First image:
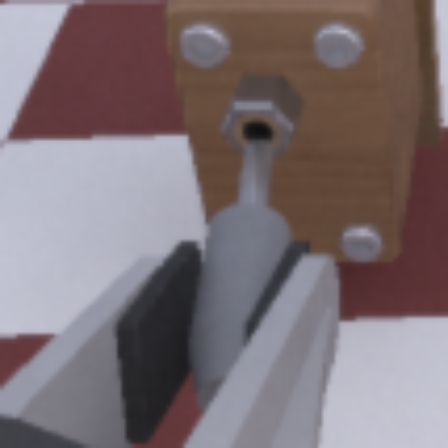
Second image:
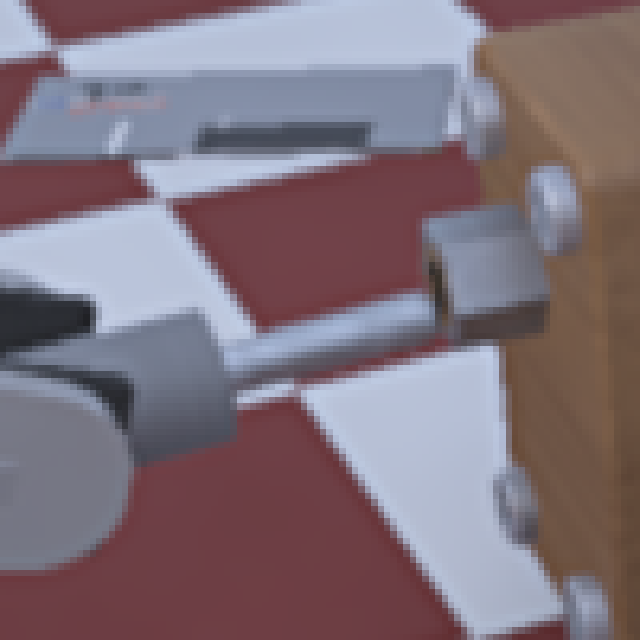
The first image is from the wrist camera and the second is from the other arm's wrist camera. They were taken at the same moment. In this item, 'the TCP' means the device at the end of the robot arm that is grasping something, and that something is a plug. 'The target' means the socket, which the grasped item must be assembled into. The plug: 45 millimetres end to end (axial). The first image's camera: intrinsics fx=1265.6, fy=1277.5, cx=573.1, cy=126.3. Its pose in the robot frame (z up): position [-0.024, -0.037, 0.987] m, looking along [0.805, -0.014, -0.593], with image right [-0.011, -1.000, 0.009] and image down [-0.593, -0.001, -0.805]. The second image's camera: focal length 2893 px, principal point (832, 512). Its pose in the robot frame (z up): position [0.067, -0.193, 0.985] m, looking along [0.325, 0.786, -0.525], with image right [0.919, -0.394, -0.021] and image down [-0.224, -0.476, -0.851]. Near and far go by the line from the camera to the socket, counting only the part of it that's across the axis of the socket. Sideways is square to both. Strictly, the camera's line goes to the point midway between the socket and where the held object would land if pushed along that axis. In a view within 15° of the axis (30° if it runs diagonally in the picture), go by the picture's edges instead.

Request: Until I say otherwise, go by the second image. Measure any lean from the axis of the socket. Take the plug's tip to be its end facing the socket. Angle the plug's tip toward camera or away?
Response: toward
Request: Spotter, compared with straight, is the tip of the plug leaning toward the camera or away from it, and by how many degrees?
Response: Away from the camera, 6°
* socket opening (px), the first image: (257, 132)
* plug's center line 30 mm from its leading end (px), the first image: (240, 302)
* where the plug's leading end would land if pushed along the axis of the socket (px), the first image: (260, 146)
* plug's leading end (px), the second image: (434, 314)
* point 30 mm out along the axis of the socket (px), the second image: (47, 367)
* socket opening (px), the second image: (438, 286)
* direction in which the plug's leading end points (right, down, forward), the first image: [-0.12, -0.59, 0.80]
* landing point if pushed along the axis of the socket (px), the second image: (441, 313)
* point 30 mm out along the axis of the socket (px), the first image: (209, 285)
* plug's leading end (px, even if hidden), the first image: (259, 148)
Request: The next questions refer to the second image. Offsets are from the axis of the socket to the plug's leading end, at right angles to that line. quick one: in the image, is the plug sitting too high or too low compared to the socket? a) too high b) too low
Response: b
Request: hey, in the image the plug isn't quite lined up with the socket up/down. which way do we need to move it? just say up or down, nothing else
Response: up
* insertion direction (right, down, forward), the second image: [0.92, -0.22, 0.33]
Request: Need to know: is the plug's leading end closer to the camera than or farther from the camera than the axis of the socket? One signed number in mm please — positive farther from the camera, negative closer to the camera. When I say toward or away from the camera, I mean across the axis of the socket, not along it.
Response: 1.0
